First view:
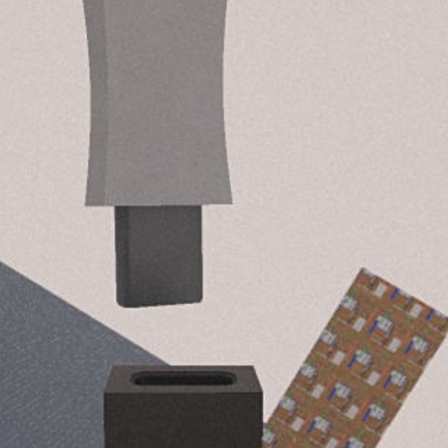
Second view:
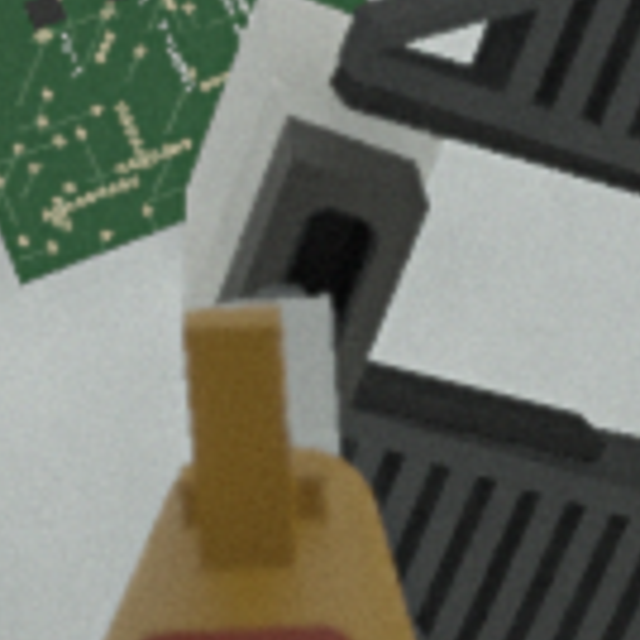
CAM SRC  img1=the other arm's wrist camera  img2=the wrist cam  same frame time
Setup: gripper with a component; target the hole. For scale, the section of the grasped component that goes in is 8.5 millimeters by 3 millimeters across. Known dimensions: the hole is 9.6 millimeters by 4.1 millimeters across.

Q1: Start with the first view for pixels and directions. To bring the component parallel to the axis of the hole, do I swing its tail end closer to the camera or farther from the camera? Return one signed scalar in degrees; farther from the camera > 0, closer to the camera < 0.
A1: -2
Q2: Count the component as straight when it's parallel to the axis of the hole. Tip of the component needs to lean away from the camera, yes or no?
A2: Yes
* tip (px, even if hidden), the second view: [283, 352]
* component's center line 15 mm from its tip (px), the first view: [157, 149]
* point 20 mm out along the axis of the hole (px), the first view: [183, 170]
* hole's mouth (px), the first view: [183, 378]
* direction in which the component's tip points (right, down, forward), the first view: [0.01, 1.00, 0.09]
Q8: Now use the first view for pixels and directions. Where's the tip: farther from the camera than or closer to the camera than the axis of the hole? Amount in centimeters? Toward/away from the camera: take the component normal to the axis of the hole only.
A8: 0.17 cm farther
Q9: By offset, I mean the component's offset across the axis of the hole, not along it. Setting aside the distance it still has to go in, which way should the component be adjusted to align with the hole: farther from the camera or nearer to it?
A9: Nearer
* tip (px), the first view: [160, 303]
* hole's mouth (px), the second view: [319, 289]
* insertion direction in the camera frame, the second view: [-0.01, -0.38, 0.93]
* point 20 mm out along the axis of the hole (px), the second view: [334, 408]
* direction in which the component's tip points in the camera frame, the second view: [0.03, -0.37, 0.93]
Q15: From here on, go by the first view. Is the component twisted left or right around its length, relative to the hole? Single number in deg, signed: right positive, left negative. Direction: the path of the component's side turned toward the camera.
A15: 24
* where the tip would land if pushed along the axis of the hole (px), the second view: [280, 313]
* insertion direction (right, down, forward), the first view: [0.00, 0.99, 0.13]
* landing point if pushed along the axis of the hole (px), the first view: [160, 373]
